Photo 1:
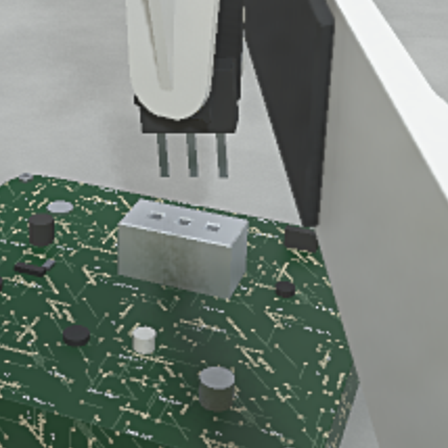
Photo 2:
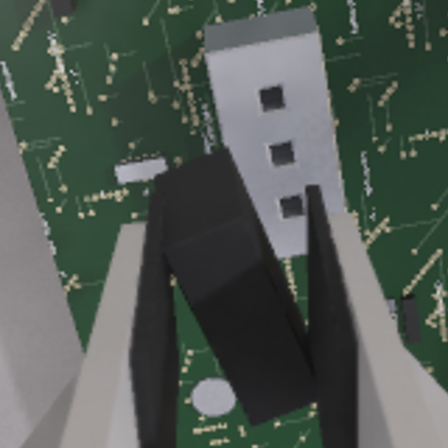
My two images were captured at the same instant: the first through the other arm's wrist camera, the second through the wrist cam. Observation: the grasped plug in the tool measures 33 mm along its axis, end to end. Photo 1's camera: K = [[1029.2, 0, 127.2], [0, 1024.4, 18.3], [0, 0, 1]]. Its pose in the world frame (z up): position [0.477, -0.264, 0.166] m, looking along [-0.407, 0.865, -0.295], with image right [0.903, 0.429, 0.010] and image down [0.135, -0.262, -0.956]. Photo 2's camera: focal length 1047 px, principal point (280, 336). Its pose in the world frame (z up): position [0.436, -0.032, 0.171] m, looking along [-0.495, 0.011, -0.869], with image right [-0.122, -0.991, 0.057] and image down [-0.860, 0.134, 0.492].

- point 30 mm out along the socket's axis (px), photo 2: (297, 246)
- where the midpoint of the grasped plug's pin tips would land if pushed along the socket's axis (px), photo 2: (220, 168)

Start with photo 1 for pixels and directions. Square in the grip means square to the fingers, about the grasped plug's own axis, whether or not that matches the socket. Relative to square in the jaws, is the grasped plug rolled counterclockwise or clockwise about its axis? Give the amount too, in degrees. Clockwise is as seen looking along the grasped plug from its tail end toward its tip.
19 deg counterclockwise

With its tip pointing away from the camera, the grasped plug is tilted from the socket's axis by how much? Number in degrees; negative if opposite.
2
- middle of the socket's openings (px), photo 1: (183, 221)
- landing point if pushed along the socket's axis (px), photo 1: (193, 206)

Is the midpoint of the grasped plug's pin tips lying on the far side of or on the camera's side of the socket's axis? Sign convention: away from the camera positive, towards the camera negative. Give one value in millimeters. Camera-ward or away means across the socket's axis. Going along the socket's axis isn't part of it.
8.3

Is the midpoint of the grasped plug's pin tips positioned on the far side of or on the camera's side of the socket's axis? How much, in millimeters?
8.3 mm to the far side
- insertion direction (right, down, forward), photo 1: [-0.01, 0.96, 0.29]
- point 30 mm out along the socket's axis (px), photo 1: (186, 117)
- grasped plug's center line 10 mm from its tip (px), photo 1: (191, 142)
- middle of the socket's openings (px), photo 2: (282, 155)
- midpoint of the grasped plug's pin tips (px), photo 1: (194, 175)

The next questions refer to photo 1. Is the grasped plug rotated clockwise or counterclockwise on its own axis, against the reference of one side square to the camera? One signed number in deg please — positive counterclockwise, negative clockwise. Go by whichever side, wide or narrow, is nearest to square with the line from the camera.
-10

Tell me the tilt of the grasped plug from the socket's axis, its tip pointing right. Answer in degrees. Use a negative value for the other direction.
6

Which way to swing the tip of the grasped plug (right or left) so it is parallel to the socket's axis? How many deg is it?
6 deg left
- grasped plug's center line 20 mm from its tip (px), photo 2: (236, 270)

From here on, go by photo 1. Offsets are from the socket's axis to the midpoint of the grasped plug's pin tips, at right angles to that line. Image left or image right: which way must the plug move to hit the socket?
Image left

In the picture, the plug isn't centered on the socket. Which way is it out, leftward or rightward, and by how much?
Rightward, 2.6 mm
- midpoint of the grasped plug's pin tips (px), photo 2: (221, 194)

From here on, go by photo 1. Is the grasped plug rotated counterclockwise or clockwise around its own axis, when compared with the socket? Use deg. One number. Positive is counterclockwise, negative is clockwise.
11

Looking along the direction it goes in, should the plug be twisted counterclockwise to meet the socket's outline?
No.
